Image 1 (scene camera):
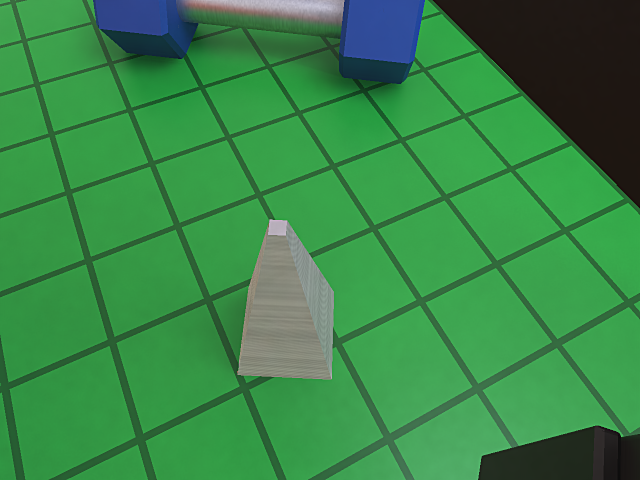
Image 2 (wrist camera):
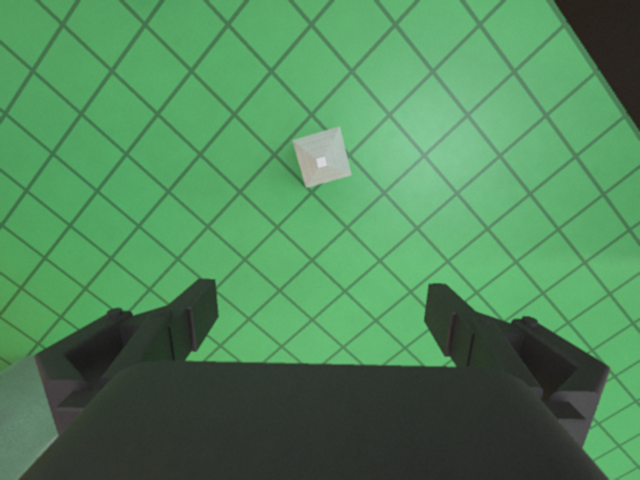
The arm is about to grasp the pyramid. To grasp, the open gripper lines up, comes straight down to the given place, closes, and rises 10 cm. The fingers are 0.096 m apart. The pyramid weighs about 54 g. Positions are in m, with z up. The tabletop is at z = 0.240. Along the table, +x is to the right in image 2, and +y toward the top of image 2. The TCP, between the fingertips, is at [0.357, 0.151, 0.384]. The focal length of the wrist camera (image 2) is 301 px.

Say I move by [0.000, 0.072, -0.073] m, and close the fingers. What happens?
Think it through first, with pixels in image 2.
Open fingertips: [245, 139] and [399, 141]
Their height above the table: 0.071 m
Way in: clear.
The fingers overlap it by 0.021 m from their tips.
Width at the pads: 0.014 m
Once gripped, the pads press on it about 15° from head-on.
Weight: about 54 g
Center of mass: [322, 158], 0.005 m horizontally from the middle of where it's gripped
The pads can hold that.
Answer: It's held firmly, and lifts cleanly.

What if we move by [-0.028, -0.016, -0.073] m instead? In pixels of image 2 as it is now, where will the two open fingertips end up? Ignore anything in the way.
[215, 269] and [350, 272]

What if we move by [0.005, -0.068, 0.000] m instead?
[238, 414] and [421, 418]

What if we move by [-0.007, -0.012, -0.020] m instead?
[218, 301] and [397, 304]

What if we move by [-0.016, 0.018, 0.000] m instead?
[178, 262] and [394, 266]
